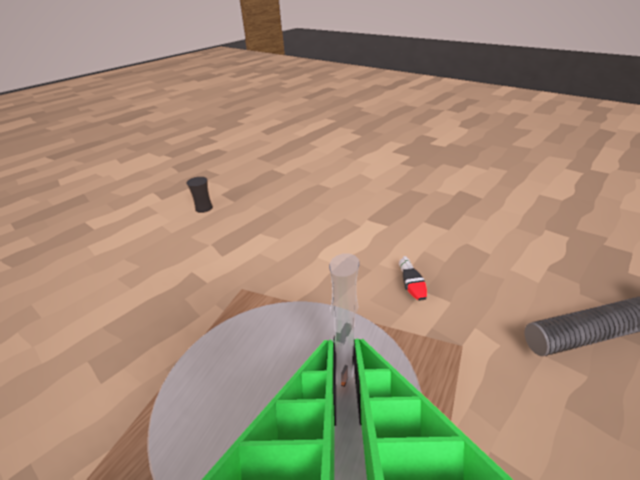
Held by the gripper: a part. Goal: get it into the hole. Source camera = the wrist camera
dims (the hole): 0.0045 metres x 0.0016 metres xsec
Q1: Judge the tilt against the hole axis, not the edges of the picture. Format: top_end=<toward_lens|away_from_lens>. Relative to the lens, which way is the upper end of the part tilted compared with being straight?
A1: top_end=toward_lens

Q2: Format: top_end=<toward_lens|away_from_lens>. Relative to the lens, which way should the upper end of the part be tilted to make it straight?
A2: top_end=away_from_lens

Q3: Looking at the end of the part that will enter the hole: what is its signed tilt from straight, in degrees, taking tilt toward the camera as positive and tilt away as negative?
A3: -2°

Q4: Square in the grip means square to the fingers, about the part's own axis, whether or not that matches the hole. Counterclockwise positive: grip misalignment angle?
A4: -24°

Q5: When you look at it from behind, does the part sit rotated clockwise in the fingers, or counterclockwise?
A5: clockwise

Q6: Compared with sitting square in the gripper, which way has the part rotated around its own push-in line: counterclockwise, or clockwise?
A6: It has rotated clockwise, by 24 degrees.
